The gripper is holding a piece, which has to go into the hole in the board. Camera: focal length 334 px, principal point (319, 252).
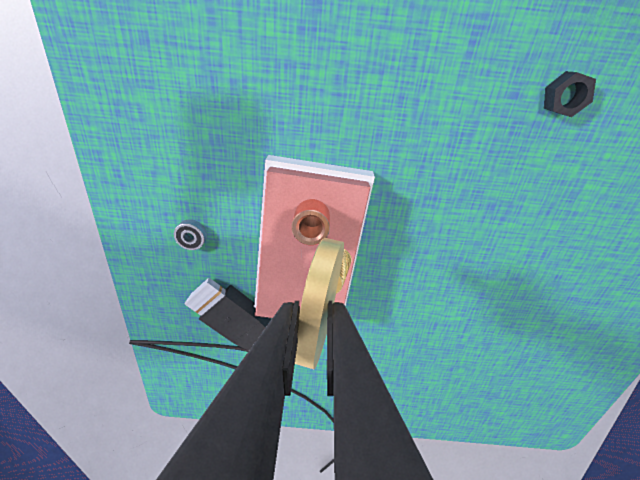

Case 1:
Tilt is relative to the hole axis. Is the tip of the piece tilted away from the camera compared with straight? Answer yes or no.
yes
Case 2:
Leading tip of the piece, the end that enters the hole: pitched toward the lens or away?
Away
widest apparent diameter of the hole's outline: 24 px
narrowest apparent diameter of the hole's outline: 22 px
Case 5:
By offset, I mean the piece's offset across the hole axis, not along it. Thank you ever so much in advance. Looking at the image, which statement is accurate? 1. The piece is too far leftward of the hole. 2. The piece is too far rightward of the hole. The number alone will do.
2
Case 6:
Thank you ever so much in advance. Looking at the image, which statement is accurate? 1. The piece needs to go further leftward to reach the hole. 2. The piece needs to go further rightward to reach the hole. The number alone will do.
1
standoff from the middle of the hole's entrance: 0.020 m
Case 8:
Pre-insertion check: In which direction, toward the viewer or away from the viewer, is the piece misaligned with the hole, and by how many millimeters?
Away from the viewer, 4 mm
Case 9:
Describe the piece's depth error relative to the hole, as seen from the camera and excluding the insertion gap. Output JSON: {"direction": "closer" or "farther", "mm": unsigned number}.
{"direction": "farther", "mm": 4}
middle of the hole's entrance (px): (310, 228)
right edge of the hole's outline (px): (322, 228)
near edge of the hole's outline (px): (310, 217)
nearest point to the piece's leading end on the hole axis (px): (308, 247)
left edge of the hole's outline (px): (298, 228)
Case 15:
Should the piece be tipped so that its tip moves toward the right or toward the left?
Its tip should move toward the left.
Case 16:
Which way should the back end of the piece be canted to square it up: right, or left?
It should be canted right.
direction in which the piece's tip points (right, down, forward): [0.23, -0.39, 0.89]
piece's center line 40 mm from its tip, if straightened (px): (343, 321)
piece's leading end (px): (339, 258)
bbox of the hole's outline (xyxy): [298, 217, 322, 239]
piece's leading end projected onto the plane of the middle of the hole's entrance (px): (338, 238)
